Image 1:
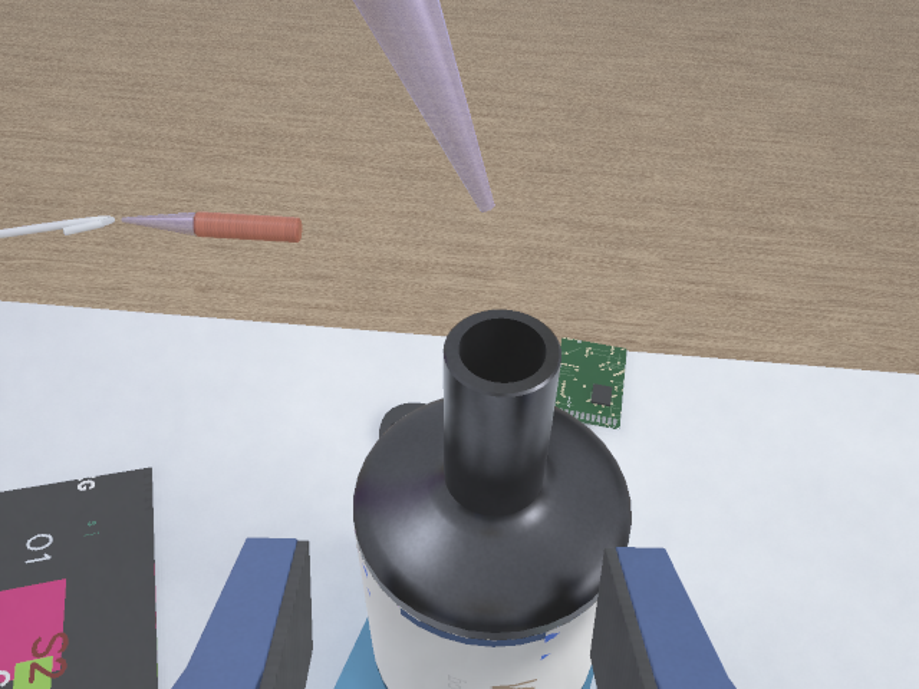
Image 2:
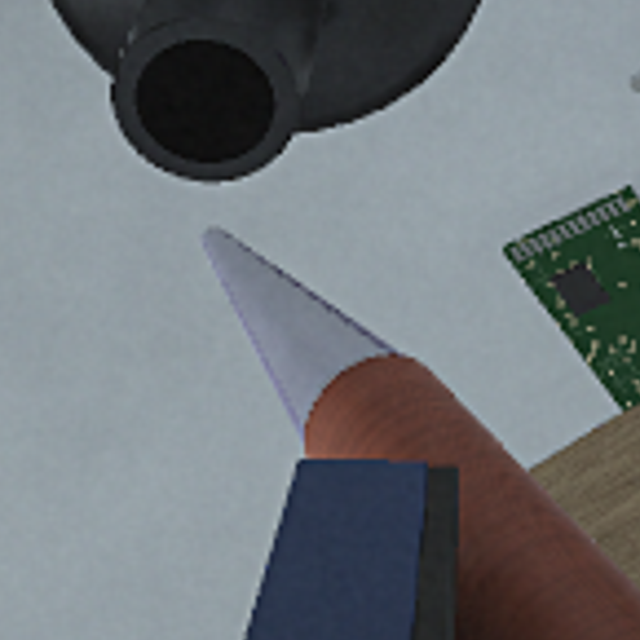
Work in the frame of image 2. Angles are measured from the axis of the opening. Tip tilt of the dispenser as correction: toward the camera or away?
As correction, the tip should be tilted 13° toward the camera.
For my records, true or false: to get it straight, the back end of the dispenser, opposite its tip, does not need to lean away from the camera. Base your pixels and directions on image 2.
False
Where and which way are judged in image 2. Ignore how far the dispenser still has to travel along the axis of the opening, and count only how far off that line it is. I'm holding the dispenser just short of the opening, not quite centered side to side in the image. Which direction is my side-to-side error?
Rightward.
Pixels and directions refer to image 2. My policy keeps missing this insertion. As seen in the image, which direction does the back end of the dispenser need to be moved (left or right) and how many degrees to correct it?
Left, 27 degrees
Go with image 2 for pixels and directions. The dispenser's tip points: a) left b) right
a
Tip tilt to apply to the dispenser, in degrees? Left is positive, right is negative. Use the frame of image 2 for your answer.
-27°
